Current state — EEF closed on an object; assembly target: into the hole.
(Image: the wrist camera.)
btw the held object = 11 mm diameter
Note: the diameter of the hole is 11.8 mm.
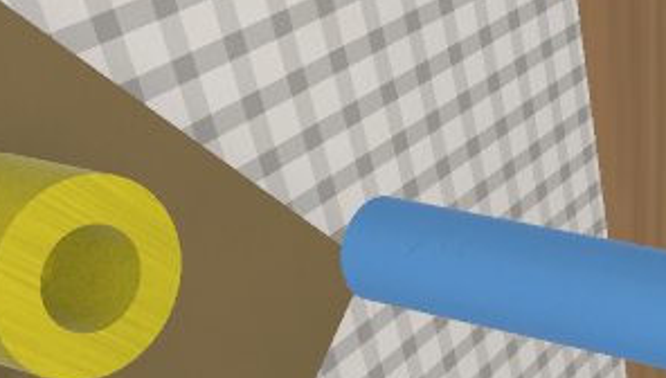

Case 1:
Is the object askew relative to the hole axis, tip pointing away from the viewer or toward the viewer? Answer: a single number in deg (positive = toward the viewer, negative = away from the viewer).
0
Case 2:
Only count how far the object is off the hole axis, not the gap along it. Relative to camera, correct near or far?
Near
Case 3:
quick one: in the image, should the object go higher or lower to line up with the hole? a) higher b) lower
b
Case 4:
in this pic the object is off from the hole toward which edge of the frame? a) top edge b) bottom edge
a
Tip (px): (378, 248)
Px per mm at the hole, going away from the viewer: 8.3
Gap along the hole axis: 28.5 mm
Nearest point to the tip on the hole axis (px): (306, 331)
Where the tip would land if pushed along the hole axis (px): (172, 204)
